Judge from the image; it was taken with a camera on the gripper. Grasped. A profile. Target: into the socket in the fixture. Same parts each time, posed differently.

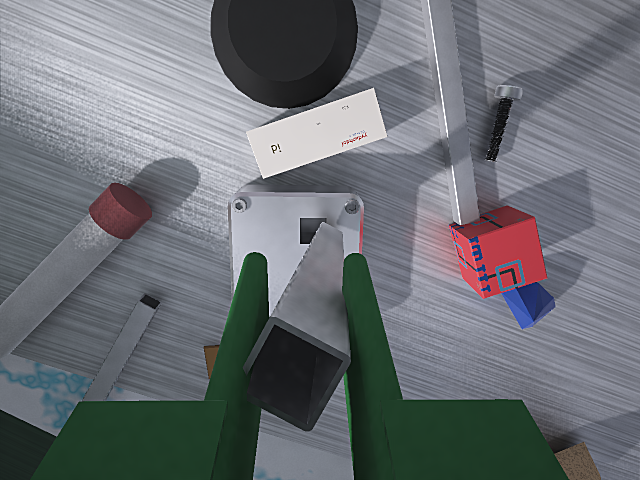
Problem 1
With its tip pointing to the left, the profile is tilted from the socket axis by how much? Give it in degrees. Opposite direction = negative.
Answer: -4.4
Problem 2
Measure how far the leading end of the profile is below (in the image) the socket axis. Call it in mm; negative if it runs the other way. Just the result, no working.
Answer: 0.5
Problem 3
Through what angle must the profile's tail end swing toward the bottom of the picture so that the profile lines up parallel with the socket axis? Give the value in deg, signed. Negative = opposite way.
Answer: 8.7
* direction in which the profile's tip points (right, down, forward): [0.05, -0.12, 0.99]
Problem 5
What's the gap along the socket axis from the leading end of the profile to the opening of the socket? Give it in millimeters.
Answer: Hard to tell when looking along the axis: probably 5 to 24 mm. A look from the side would settle it.

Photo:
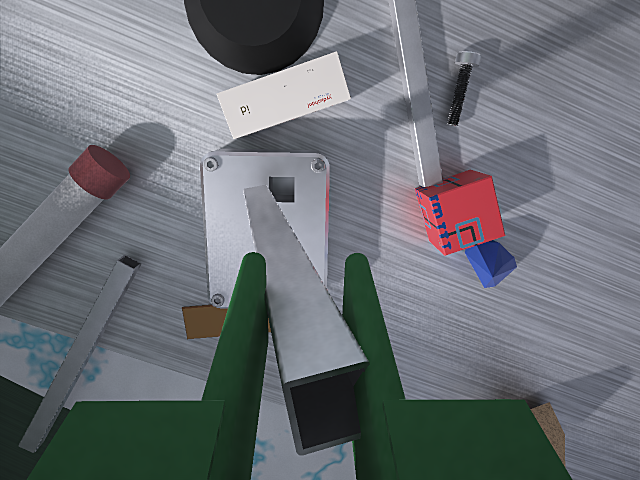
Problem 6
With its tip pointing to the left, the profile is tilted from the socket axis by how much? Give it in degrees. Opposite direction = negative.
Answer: 10.0
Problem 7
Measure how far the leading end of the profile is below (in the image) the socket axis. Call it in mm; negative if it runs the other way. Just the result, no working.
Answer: 0.0
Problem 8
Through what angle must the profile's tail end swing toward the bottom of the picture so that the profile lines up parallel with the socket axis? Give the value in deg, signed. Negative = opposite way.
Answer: -0.4
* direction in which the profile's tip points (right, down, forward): [-0.20, -0.27, 0.94]
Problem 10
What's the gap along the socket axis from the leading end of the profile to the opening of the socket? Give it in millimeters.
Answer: Hard to tell when looking along the axis: probably 20 to 40 mm. A look from the side would settle it.

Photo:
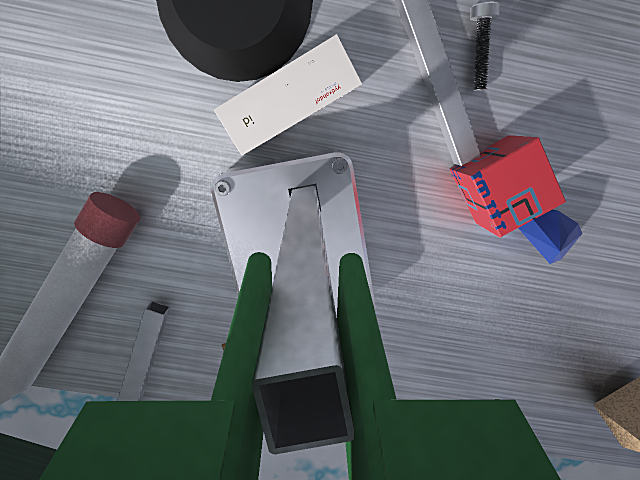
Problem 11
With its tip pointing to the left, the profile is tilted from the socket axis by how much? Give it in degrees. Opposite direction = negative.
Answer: 0.1
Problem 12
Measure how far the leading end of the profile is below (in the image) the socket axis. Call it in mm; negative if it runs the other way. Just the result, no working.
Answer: -0.3
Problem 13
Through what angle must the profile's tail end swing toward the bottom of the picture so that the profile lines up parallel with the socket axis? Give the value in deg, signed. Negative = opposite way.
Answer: 0.0
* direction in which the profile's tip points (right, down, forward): [-0.03, -0.27, 0.96]
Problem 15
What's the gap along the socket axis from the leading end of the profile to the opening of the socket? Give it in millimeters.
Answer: Hard to tell when looking along the axis: probably 0 to 15 mm. A look from the side would settle it.

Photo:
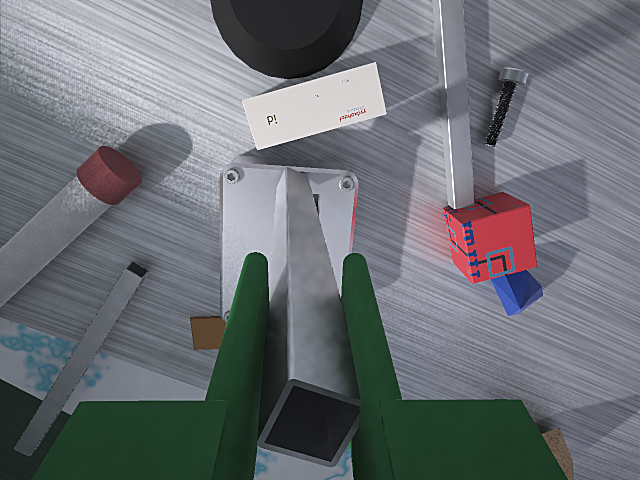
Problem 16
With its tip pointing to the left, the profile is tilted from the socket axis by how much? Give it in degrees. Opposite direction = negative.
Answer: 2.8
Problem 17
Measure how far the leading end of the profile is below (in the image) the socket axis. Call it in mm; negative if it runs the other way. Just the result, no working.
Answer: -12.0
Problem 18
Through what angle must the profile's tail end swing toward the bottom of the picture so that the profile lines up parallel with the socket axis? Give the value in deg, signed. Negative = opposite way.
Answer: -0.9
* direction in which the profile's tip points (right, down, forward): [-0.08, -0.33, 0.94]
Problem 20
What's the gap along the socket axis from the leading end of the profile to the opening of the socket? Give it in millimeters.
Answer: Hard to tell when looking along the axis: probably 3 to 22 mm. A look from the side would settle it.

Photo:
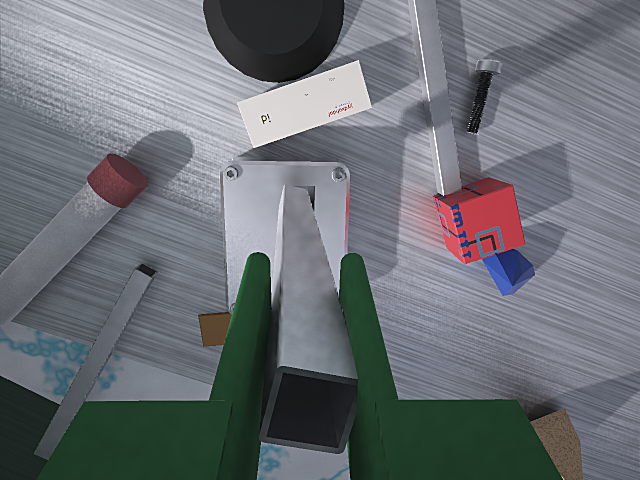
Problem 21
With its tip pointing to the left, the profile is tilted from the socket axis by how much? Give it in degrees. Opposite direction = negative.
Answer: 2.5
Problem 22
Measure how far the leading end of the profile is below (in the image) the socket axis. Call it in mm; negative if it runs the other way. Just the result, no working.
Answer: -3.7
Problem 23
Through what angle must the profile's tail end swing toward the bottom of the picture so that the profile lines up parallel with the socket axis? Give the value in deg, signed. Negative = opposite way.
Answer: 0.1
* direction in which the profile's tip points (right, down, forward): [-0.08, -0.27, 0.96]
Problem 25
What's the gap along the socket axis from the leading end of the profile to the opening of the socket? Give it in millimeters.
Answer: Hard to tell when looking along the axis: probably 16 to 36 mm. A look from the side would settle it.

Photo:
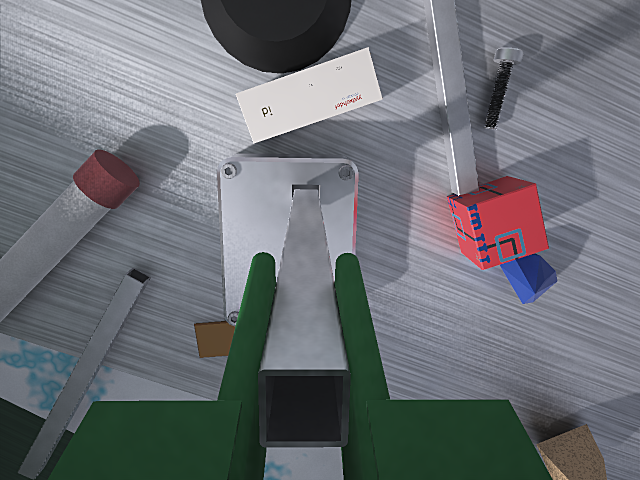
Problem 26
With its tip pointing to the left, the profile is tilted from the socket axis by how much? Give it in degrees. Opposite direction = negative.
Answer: 0.0
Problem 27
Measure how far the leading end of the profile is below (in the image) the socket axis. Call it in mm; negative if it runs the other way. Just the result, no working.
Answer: 0.4
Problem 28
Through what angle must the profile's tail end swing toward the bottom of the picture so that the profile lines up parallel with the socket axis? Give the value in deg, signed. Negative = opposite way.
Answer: 0.2
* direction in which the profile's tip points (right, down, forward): [-0.03, -0.26, 0.96]
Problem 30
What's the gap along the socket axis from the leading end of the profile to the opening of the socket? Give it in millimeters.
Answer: Hard to tell when looking along the axis: probably 1 to 20 mm. A look from the side would settle it.

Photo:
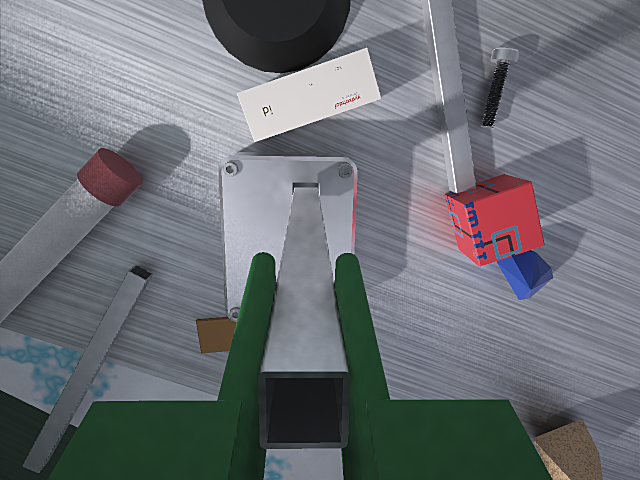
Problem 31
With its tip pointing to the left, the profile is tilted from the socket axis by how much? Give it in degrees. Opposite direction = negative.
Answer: 0.0
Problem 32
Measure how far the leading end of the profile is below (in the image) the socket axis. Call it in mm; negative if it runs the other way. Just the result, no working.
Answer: 0.0
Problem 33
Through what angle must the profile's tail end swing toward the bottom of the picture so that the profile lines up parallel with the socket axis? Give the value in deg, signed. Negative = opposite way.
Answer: 0.0
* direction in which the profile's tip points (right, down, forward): [-0.03, -0.27, 0.96]
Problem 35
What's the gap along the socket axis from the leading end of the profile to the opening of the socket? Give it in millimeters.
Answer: Hard to tell when looking along the axis: probably 4 to 23 mm. A look from the side would settle it.
